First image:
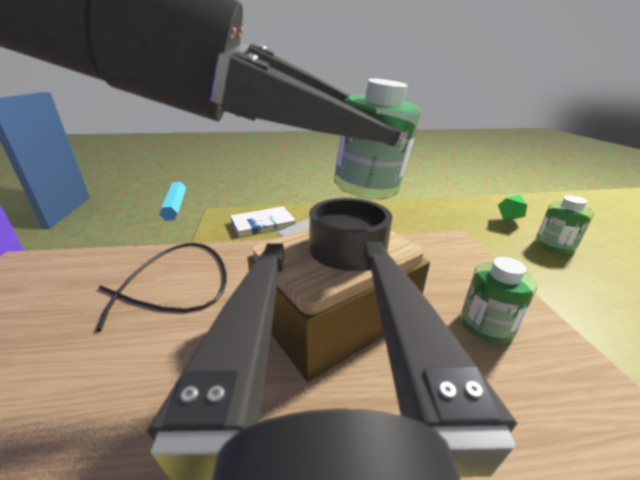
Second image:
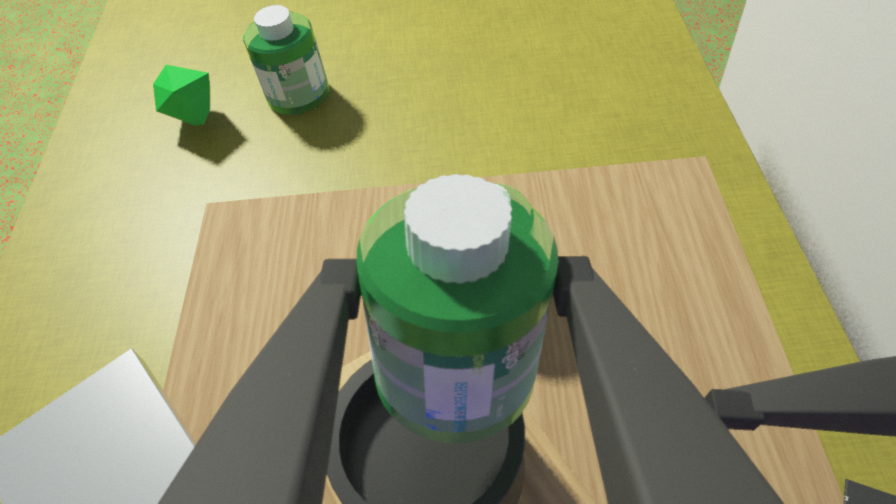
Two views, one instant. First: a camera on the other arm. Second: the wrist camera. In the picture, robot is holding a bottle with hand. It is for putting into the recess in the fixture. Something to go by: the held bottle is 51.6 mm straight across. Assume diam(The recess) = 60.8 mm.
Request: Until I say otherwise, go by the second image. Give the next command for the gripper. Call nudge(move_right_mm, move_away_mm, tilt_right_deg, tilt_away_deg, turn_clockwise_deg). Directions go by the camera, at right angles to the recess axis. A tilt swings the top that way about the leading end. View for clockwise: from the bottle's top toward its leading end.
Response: nudge(-15.2, -4.8, -6, -4, 0)

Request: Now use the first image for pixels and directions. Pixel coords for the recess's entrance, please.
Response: x=350, y=213

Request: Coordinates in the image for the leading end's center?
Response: x=365, y=185

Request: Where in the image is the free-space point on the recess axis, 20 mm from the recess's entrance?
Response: x=352, y=191

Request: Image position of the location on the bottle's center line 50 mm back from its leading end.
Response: x=379, y=119

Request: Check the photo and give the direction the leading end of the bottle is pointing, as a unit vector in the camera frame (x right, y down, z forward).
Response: [-0.11, 0.82, 0.56]

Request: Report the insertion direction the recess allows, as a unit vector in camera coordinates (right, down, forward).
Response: [-0.02, 0.87, 0.49]

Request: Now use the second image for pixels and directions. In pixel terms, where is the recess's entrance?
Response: x=423, y=431

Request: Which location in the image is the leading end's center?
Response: x=455, y=371

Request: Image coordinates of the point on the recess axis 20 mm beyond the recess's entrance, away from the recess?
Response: x=416, y=408

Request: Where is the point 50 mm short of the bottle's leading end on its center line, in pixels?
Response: x=456, y=272

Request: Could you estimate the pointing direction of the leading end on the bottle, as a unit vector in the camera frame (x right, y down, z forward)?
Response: [0.00, 0.67, 0.75]

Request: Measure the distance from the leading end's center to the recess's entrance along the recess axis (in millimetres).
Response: 29.7 mm

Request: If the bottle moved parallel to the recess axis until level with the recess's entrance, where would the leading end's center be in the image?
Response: x=461, y=408

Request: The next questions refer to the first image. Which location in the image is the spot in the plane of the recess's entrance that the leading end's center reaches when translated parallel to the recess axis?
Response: x=362, y=219

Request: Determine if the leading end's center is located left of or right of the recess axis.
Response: right

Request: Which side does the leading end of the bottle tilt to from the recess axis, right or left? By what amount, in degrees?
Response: left, 6°

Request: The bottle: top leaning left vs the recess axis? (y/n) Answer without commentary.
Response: no
